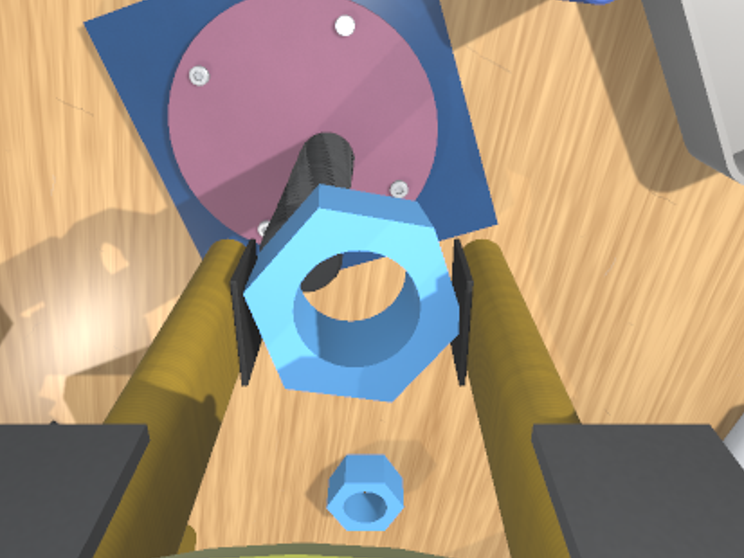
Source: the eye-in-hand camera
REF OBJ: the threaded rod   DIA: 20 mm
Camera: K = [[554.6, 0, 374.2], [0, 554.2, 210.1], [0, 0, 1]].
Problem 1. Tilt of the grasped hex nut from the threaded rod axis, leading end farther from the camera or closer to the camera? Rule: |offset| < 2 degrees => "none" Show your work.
If it were straight, the grasped hex nut would be seen about 29° from end-on
It's seen about 22° from end-on
Its tail end leans 29 - 22 = 7° closer to the camera, so its leading end points farther from the camera
Final answer: farther
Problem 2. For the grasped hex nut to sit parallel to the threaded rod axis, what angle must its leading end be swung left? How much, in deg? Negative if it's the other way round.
-4
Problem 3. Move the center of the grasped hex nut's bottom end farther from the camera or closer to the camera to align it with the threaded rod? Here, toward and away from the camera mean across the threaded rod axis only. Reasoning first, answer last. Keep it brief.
Leading end at x=352, y=271, threaded rod at x=300, y=258
Gap along the axis ≈ 20.9 mm
Pushed straight on, it lands at x=355, y=226
Its miss has a component of 41.0 px closer to the camera
Scale that way ≈ 3.89 px/mm
Offset = 41.0 / 3.89 = 10.5 mm
Final answer: farther
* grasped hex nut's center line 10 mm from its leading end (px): x=355, y=293
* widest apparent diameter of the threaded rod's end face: 78 px
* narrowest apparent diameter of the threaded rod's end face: 68 px
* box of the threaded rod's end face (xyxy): [261, 223, 338, 291]
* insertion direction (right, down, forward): [0.00, -0.39, 0.92]
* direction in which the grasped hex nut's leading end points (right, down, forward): [-0.09, -0.27, 0.96]
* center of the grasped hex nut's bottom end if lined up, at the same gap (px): x=286, y=307
